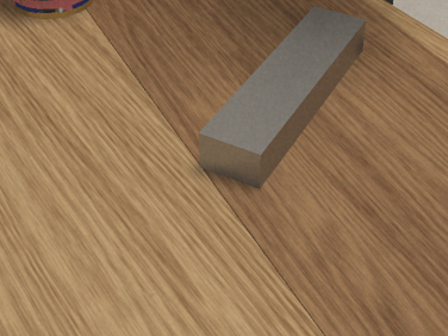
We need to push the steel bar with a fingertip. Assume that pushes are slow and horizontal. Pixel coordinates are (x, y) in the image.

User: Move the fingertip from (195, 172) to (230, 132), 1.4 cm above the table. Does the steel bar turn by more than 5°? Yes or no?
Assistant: No
